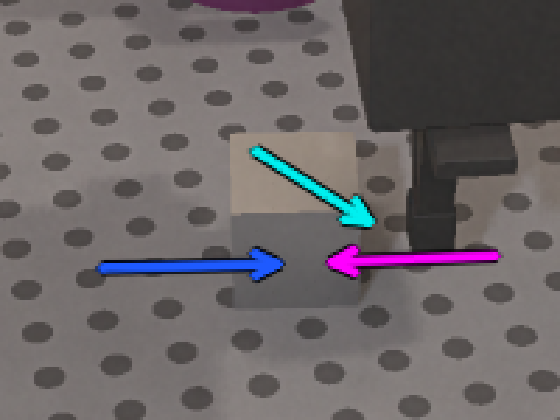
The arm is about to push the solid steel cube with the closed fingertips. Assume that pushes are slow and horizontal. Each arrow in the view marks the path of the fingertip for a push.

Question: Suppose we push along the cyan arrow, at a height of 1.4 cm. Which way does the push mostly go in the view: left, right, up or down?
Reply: right

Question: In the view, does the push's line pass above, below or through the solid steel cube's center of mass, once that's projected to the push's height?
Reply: Above it

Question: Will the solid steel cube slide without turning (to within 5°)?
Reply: No.
